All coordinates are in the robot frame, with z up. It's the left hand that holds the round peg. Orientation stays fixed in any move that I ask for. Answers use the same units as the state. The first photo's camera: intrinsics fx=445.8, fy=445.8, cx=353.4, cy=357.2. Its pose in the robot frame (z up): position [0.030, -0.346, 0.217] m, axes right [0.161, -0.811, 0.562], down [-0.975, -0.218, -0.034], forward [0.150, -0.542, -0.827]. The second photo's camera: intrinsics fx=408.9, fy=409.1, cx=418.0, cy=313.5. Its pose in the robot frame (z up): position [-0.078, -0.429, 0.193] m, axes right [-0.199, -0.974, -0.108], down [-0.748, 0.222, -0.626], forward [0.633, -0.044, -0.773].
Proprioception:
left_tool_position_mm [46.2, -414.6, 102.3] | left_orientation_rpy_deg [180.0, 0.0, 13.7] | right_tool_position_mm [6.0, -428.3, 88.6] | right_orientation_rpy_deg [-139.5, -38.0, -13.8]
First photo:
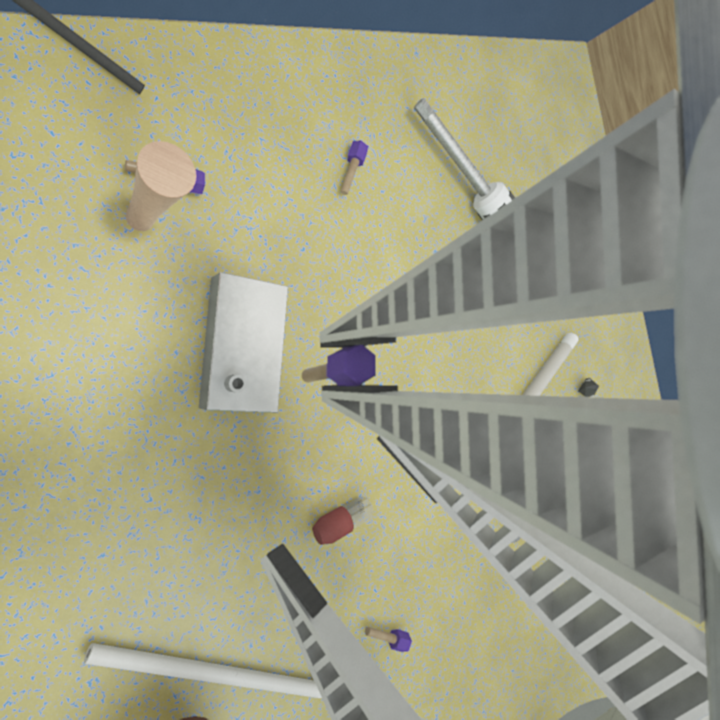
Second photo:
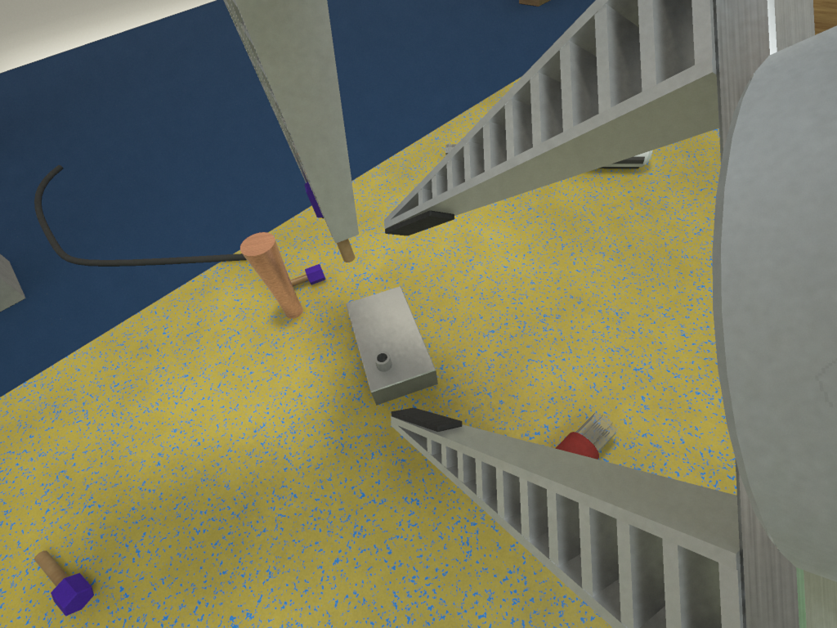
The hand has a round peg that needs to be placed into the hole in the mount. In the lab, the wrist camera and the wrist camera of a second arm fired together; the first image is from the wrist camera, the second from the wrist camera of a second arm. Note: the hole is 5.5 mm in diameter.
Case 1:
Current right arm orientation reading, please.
[-139.5, -38.0, -13.8]
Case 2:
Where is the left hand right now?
[46.2, -414.6, 102.3]
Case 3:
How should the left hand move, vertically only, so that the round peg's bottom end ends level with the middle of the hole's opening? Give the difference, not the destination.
[0.0, 0.0, -65.3]
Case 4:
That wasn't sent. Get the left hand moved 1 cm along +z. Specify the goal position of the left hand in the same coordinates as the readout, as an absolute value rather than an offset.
[46.2, -414.6, 112.3]
